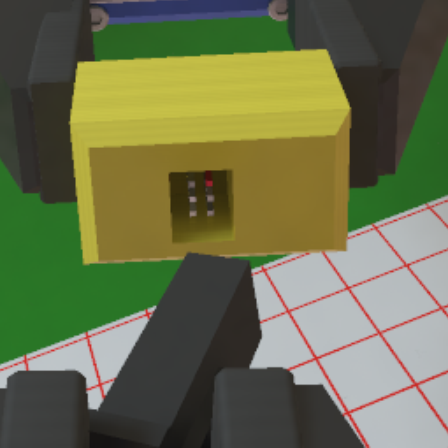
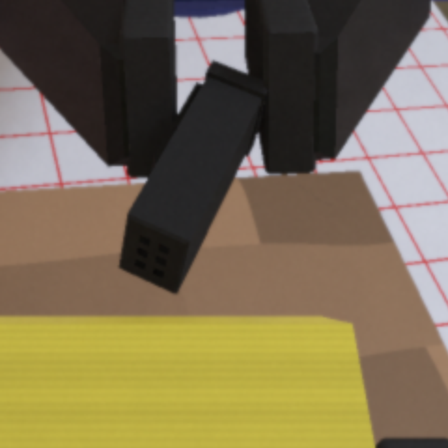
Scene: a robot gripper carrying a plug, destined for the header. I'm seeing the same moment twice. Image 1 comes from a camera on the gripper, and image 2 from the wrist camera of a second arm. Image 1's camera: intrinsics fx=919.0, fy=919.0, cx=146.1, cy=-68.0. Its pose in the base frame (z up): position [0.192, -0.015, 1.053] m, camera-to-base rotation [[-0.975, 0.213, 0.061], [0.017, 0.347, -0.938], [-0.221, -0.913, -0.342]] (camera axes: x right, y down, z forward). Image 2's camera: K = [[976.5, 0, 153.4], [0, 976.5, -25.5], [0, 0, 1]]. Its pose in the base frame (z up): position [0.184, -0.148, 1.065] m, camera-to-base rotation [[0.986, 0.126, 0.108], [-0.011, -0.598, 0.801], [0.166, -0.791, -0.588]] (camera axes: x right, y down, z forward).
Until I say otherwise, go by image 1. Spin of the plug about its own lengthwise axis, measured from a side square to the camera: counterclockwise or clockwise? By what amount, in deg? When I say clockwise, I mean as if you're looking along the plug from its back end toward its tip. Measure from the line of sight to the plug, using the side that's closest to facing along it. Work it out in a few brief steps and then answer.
Across its tip, its midline runs from (195, 287) to (257, 296)
Square to the camera, that would run from (197, 275) to (255, 309)
So it's rolled about 29° counterclockwise
Answer: Counterclockwise, 29°
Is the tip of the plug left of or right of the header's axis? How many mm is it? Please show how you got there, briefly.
Tip at (225, 292), header at (202, 207)
Gap along the axis ≈ 12.7 mm
Pushed straight in, it lands at (216, 211)
Its miss has a component of 13.6 px right
Scale that way ≈ 8.91 px/mm
Offset = 13.6 / 8.91 = 1.5 mm
Answer: Right, 1.5 mm
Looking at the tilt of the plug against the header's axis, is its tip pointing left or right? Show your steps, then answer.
Tip at (225, 292)
10 mm back along its center line: (189, 366)
If it were straight, that would be at (235, 372)
The difference has a component of 45.1 px left
At about 11.15 px/mm, that's 45.1 / 11.15 = 4.0 mm
Its back end leans asin(4.0 / 10) = 24° that way, so its tip points right
Answer: Right
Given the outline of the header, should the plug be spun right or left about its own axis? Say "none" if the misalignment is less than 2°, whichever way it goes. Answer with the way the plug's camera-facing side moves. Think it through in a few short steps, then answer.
Across its tip, its midline runs from (195, 287) to (257, 296)
Matched to the header, that would run from (195, 284) to (257, 300)
So it's rolled about 7° left
Answer: Right
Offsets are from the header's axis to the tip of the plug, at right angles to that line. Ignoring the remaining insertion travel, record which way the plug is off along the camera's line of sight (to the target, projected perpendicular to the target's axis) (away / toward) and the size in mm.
Away, 0.7 mm
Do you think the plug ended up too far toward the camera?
No
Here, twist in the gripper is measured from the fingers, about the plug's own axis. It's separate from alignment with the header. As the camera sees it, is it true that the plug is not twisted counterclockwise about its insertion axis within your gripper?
No
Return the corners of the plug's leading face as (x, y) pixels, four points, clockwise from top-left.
(188, 250), (250, 258), (263, 334), (202, 324)
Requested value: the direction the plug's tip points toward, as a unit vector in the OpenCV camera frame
[0.40, -0.34, 0.85]
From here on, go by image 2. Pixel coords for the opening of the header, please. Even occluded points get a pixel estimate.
(169, 374)
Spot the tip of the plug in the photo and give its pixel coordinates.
(151, 257)
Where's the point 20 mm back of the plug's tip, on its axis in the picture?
(224, 121)
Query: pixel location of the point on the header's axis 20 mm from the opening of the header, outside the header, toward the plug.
(167, 194)
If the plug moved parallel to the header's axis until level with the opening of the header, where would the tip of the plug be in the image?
(151, 378)
